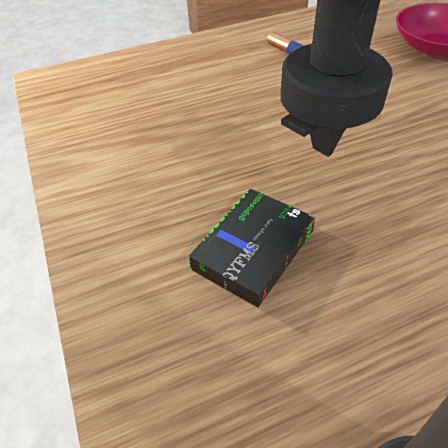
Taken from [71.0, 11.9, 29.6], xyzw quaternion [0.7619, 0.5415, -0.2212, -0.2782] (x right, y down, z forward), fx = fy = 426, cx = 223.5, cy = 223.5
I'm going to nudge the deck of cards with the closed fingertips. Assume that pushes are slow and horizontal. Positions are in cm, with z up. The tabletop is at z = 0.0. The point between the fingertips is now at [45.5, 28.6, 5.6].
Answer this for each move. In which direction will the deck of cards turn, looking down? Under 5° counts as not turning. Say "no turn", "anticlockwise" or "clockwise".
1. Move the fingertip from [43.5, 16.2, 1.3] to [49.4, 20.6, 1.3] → no turn
